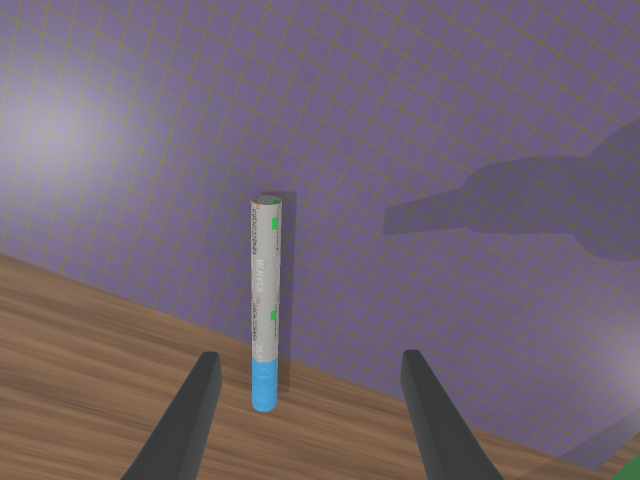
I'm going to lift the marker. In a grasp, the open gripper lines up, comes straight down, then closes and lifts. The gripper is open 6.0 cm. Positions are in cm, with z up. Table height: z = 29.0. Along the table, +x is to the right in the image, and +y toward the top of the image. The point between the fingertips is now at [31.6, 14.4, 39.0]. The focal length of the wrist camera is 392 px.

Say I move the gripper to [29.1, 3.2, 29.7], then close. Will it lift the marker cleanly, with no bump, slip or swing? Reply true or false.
true

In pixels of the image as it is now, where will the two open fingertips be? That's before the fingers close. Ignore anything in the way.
[230, 401] and [320, 400]

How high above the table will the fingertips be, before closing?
0.7 cm
